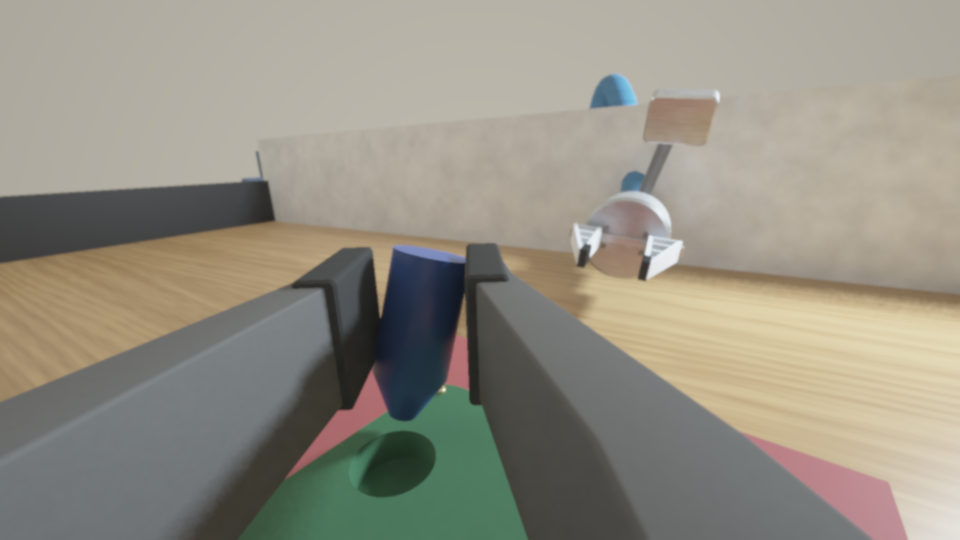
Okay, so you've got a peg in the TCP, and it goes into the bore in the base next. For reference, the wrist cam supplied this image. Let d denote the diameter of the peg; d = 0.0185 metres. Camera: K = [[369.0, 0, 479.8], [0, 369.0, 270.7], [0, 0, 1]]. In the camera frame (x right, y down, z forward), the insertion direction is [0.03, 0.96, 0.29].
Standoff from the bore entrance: 5.5 mm
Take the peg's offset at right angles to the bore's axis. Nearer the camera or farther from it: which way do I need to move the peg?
Nearer the camera.
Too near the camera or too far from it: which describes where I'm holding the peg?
Too far from it.
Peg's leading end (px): [402, 413]
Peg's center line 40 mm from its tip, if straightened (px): [386, 258]
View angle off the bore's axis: 48°
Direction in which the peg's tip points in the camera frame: [-0.20, 0.97, 0.14]
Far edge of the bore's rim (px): [391, 431]
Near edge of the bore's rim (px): [396, 495]
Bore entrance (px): [393, 460]
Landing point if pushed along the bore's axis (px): [404, 431]
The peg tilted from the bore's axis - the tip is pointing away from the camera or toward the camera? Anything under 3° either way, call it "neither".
Toward
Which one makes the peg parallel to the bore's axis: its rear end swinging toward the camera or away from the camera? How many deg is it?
Toward, 5°
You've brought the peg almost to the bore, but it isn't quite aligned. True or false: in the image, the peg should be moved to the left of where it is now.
True
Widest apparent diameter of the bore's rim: 90 px
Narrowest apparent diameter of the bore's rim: 62 px
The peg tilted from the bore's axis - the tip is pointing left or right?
Left
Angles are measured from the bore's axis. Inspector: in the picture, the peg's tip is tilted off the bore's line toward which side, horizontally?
Left
